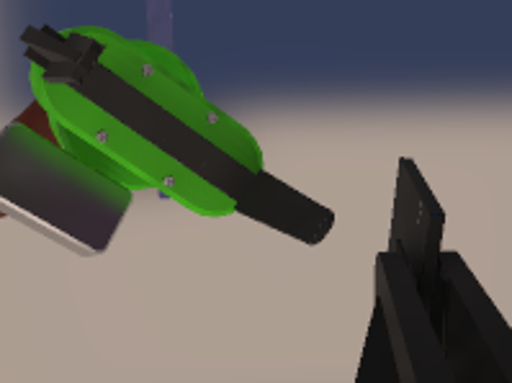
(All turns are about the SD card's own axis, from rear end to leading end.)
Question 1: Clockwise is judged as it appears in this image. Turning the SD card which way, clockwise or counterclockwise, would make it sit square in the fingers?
counterclockwise
